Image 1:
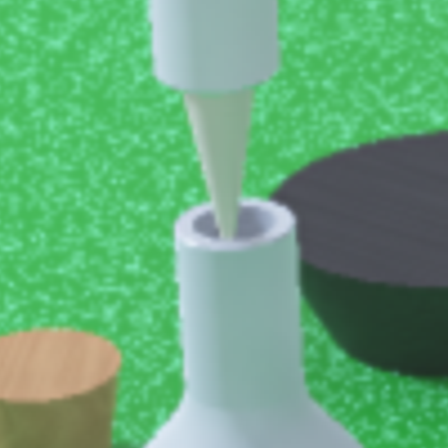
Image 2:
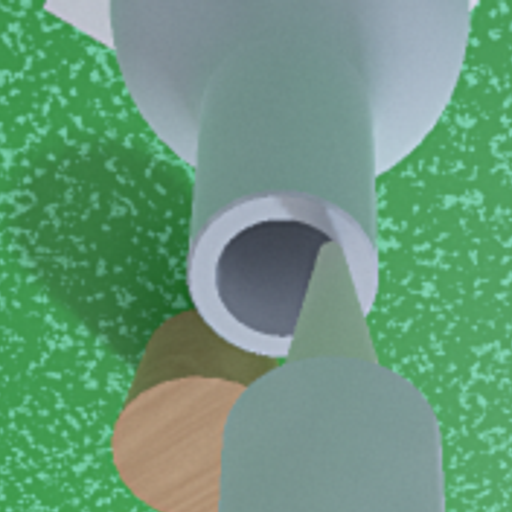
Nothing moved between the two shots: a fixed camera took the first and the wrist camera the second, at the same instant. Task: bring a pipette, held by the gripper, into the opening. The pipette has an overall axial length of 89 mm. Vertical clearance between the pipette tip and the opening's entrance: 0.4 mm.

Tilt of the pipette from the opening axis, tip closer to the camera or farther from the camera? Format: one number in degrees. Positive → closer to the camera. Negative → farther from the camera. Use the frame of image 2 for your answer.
0
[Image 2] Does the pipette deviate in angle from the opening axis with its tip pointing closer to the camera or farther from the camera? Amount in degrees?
0 deg
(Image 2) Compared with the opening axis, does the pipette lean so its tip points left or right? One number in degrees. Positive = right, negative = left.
0
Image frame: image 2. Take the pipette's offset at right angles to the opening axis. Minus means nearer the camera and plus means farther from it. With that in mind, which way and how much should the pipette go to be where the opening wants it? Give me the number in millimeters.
+3.4 mm
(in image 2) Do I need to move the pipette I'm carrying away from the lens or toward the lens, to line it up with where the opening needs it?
I need to move it away from the lens.
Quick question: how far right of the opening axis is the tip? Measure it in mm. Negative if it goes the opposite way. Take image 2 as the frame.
+4.7
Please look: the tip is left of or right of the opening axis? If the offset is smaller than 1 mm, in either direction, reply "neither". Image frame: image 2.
right
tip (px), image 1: (228, 236)
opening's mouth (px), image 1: (234, 222)
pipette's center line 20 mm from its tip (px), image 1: (220, 114)
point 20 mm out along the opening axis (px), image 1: (227, 101)
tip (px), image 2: (331, 252)
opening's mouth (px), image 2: (282, 280)
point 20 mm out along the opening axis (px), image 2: (278, 416)
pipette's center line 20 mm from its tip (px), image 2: (331, 389)
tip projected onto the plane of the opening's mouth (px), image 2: (331, 250)
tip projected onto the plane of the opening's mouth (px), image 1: (228, 238)
